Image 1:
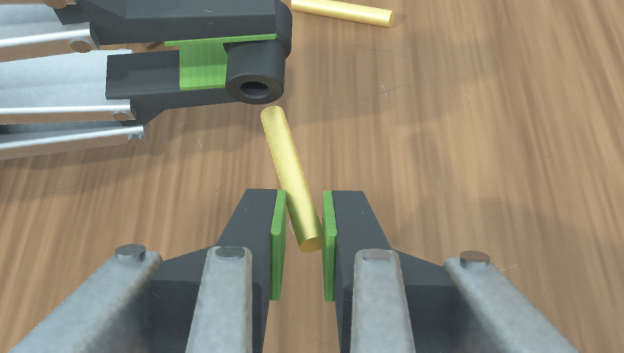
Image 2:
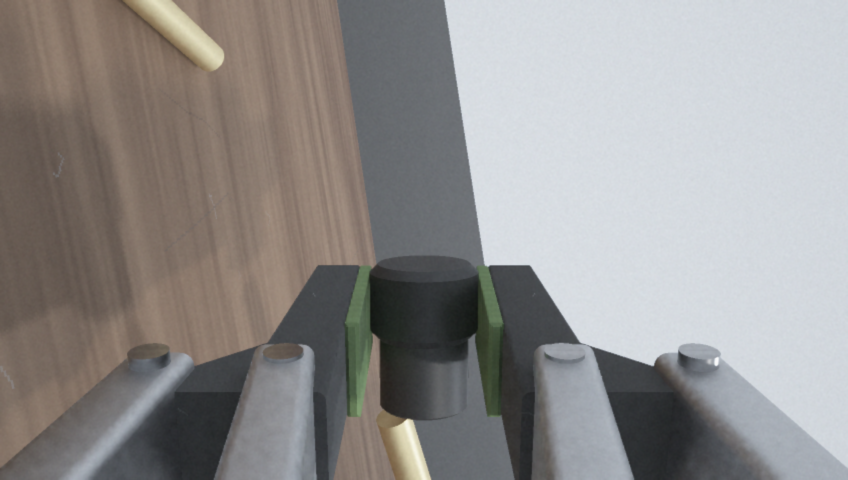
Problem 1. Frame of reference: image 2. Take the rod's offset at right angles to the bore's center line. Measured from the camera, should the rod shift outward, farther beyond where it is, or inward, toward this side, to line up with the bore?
Inward

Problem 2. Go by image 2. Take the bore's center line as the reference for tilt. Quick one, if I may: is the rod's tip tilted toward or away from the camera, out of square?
Toward

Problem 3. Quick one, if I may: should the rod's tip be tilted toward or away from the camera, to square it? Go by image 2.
Away

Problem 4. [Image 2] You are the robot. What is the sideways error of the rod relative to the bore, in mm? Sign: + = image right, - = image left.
-5 mm

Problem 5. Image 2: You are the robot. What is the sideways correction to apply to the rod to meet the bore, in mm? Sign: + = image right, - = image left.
+5 mm

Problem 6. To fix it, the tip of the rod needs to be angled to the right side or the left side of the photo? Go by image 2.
It needs to be angled to the right side.

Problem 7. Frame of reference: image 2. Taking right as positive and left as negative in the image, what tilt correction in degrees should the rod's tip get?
14°
